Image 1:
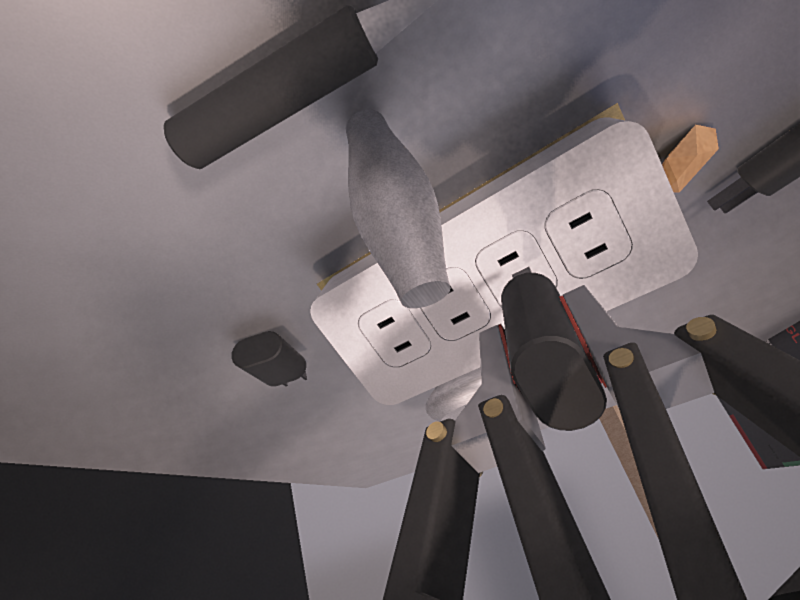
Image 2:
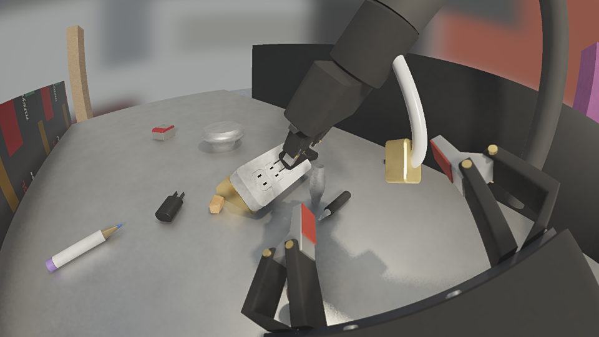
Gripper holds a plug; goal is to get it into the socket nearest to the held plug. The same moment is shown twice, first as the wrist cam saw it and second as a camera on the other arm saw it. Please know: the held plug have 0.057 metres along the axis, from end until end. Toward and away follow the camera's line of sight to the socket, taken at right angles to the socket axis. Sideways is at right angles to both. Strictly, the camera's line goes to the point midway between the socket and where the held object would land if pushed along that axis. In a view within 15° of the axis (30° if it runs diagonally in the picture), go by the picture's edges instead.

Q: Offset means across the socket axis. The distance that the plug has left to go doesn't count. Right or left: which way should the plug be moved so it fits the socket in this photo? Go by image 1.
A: left
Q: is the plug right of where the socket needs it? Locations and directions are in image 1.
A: yes
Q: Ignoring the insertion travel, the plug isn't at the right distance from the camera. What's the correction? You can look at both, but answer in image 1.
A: Bring it closer to the camera.
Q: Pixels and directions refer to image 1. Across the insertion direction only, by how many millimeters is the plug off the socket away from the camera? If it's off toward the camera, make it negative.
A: +1 mm
